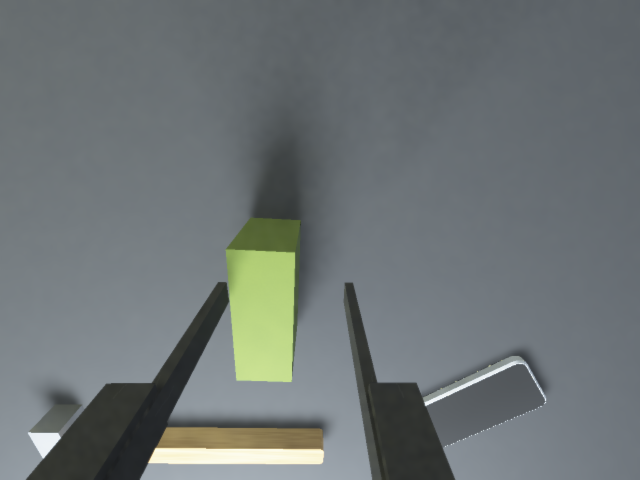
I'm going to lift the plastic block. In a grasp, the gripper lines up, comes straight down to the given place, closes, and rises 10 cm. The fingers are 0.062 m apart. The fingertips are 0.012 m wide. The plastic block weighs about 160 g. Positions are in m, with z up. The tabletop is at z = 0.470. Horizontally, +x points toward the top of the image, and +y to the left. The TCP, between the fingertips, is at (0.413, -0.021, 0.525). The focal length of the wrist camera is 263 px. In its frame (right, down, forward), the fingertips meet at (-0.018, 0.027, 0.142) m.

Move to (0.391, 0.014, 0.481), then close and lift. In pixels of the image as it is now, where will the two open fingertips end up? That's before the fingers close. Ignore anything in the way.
(203, 283) and (288, 283)

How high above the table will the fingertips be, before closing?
0.011 m

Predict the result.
A finger hits the plastic block on the way in.
